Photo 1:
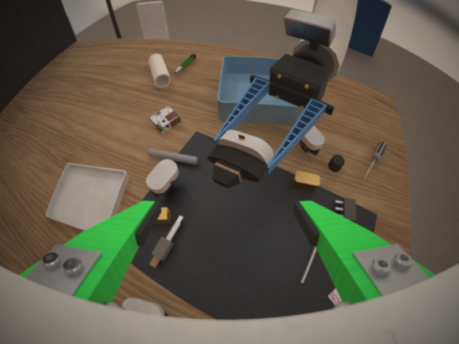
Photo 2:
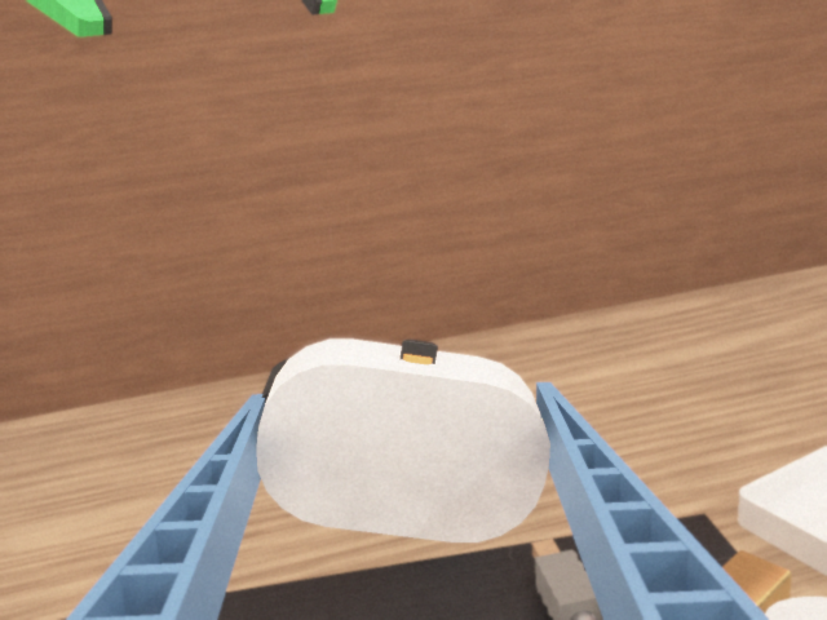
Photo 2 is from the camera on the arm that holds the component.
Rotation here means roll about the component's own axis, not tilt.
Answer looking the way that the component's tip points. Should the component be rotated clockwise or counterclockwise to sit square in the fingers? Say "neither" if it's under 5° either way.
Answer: counterclockwise

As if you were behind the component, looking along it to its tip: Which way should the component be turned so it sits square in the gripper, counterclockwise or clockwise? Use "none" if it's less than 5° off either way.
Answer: counterclockwise

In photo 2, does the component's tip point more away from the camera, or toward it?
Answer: away

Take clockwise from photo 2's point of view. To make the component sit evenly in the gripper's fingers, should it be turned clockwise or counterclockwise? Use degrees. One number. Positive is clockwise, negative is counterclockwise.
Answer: -11

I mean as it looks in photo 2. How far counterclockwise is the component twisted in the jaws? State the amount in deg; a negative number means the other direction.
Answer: -11
